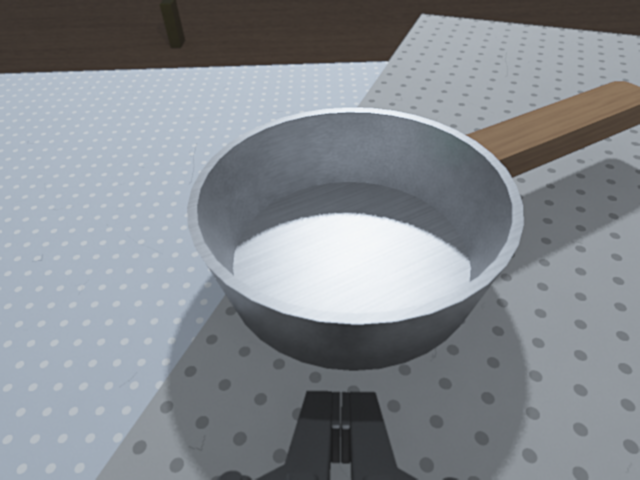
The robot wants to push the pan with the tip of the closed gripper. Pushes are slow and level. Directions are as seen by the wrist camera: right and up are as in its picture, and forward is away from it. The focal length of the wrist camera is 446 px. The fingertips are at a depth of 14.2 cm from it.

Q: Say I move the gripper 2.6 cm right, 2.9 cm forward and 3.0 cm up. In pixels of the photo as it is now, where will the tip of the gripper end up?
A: (405, 301)

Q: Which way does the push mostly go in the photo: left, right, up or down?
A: up

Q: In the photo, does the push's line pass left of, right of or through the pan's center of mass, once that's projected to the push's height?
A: Right of it

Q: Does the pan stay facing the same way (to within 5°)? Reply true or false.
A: false

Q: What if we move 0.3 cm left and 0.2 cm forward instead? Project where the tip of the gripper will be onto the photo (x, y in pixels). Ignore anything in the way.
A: (330, 406)
